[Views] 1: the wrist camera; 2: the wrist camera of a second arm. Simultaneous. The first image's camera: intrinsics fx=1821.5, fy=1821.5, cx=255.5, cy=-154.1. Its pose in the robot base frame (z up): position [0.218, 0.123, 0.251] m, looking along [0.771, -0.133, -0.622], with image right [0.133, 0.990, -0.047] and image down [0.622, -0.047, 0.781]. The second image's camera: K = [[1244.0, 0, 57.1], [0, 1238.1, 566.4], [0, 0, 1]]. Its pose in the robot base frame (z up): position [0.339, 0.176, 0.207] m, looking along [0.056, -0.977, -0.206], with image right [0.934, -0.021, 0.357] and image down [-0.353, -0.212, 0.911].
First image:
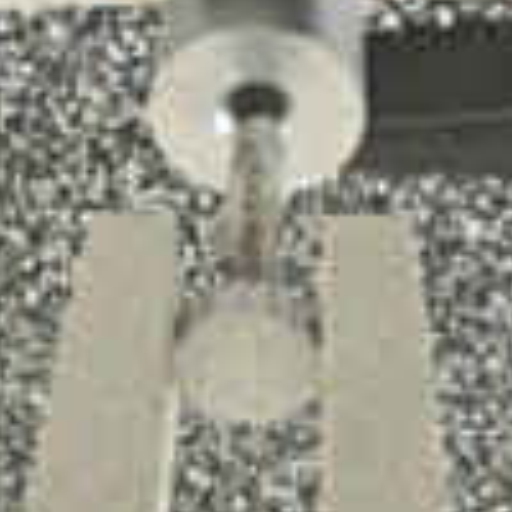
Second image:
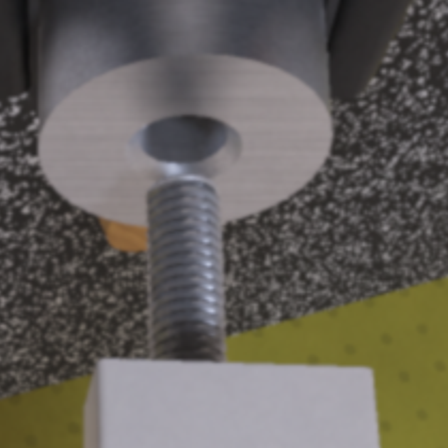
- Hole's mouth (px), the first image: (256, 114)
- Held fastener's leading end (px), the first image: (258, 137)
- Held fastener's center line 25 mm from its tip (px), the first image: (248, 344)
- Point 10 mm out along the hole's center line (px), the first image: (252, 188)
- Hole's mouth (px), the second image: (183, 150)
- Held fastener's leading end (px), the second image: (182, 193)
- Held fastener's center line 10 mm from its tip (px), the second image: (186, 330)
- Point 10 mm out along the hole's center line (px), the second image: (187, 284)
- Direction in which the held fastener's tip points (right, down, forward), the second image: [0.00, -0.96, 0.27]
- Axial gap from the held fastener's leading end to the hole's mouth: 3 mm
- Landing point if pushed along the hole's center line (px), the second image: (181, 147)
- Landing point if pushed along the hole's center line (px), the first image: (260, 112)
